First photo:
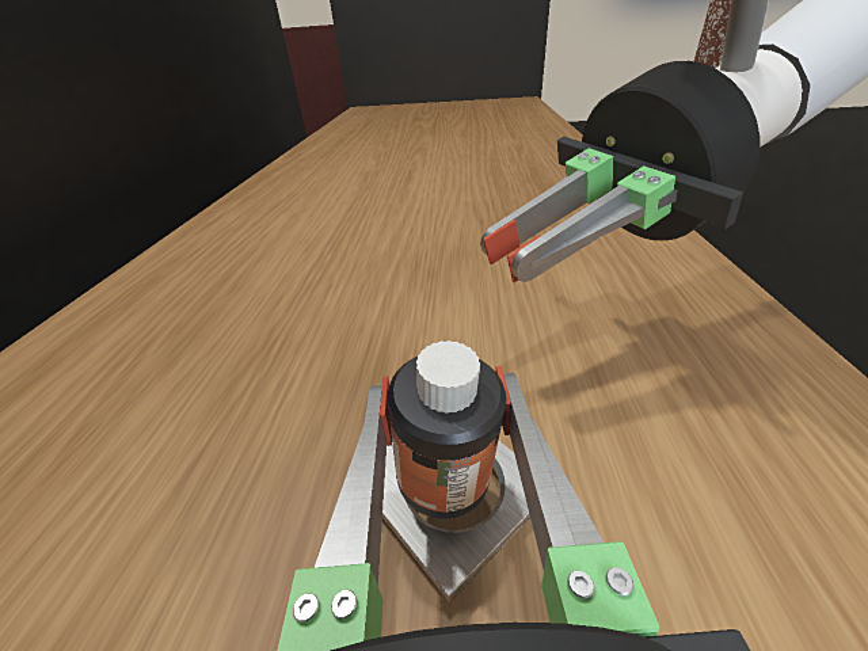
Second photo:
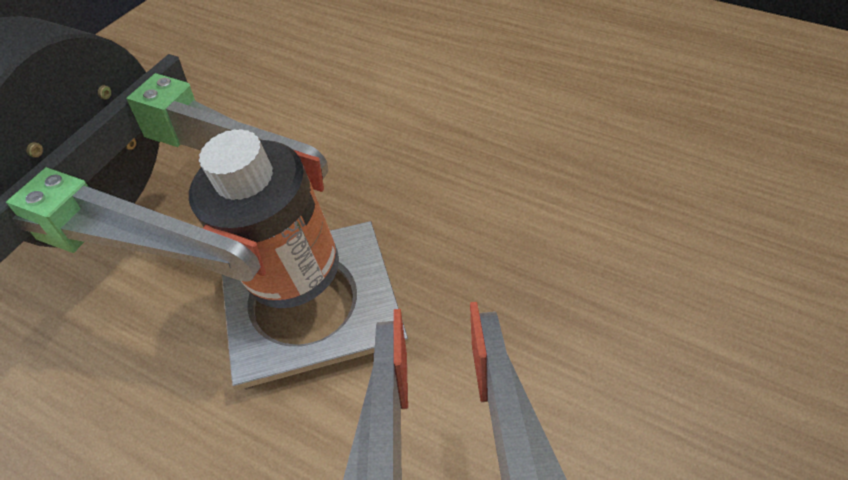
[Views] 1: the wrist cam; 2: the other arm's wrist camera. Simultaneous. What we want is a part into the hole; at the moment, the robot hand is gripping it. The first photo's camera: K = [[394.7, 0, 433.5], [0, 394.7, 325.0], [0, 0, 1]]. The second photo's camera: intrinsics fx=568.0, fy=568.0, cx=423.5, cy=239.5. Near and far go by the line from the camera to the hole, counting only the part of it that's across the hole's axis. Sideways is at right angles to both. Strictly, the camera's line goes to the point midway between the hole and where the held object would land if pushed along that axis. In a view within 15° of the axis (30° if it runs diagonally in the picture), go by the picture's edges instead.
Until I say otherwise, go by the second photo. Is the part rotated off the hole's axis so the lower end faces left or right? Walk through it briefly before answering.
Lower end at (293, 268)
50 mm back along its center line: (249, 186)
If it were straight, that would be at (264, 183)
The difference has a component of 16.2 px left
At about 3.08 px/mm, that's 16.2 / 3.08 = 5.3 mm
Its top leans asin(5.3 / 50) = 6° that way, so its lower end points right
Final answer: right
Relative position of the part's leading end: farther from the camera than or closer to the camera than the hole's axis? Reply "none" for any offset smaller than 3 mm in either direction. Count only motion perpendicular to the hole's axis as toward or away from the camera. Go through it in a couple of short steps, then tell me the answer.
The second photo: lower end at (293, 268), hole at (302, 297)
The first photo: lower end at (442, 473), hole at (453, 480)
Let g be the gap along the axis, d the offset away from the second photo's camera, and s the offset to the right in the second photo
s ≈ 0.1 mm
In the second photo it looks 12.3 mm out along the axis: 0.56 g + 0.83 d = 12.3
In the first photo it looks 3.1 mm out along the axis: 0.53 g - 0.61 d + 0.59 s = 3.1
Solving: g = 12.8 mm, d = 6.2 mm
Final answer: farther
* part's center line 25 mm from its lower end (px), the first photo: (444, 439)
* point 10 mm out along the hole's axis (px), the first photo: (452, 467)
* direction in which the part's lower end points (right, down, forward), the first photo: [-0.01, 0.75, 0.66]
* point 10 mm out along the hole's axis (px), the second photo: (298, 284)
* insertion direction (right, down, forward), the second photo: [0.01, 0.61, 0.79]
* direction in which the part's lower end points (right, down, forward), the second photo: [0.11, 0.59, 0.80]
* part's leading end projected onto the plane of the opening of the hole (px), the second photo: (298, 285)
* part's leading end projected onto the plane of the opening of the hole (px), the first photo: (444, 490)
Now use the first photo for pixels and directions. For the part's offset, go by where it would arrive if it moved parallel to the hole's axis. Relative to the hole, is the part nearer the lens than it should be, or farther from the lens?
Nearer
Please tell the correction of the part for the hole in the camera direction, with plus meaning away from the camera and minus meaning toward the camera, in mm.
+4.3 mm
